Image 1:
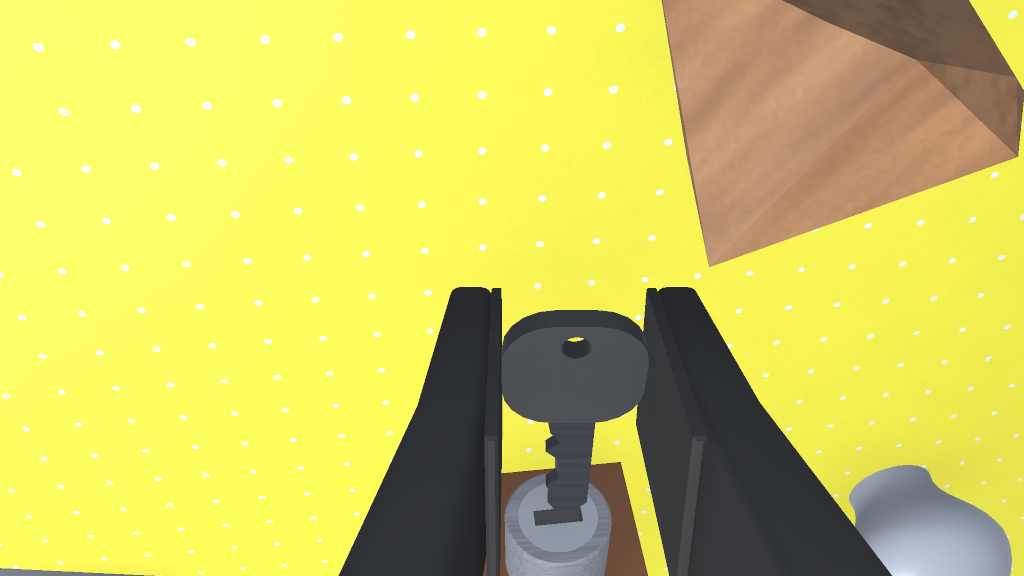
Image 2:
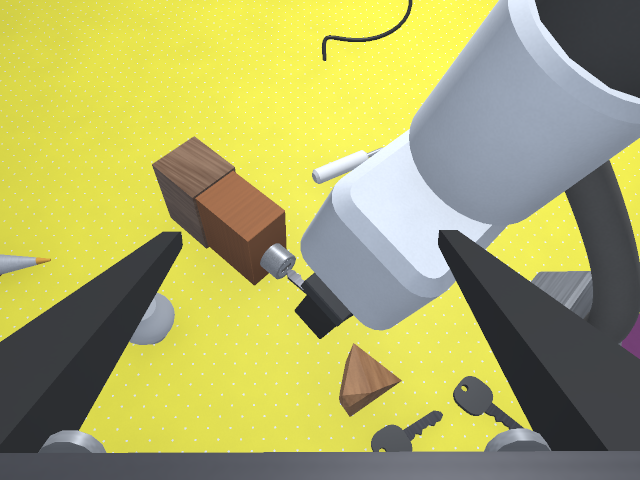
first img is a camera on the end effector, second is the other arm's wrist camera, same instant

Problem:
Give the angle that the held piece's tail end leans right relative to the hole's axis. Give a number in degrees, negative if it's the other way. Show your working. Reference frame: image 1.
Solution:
Tip at [563, 507]
30 mm back along its center line: [572, 388]
If it were straight, that would be at [571, 389]
The difference has a component of 1.0 px right
At about 7.13 px/mm, that's 1.0 / 7.13 = 0.1 mm
Its tail end leans asin(0.1 / 30) = 0° that way
Answer: 0
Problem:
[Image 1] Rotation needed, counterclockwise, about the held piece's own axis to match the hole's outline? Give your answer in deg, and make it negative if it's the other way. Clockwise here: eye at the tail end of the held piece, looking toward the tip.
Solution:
6
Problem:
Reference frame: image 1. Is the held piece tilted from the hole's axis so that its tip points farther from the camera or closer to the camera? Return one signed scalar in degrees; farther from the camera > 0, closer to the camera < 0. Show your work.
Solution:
Tip at [563, 507]
30 mm back along its center line: [572, 388]
If it were straight, that would be at [571, 389]
The difference has a component of 1.4 px farther from the camera
At about 5.48 px/mm, that's 1.4 / 5.48 = 0.3 mm
Its tail end leans asin(0.3 / 30) = 1° that way, so its tip points closer to the camera
Answer: -1
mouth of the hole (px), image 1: [558, 516]
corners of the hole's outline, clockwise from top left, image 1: [533, 510], [580, 506], [583, 521], [535, 526]
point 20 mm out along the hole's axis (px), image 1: [562, 443]
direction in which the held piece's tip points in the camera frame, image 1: [0.00, 0.73, 0.68]
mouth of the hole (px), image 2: [286, 267]
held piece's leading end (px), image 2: [288, 271]
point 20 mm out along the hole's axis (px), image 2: [310, 287]
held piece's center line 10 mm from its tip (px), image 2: [300, 281]
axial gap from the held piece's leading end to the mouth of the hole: 2.6 mm
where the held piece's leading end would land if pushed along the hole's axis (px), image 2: [285, 268]
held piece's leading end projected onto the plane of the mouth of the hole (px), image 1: [562, 515]
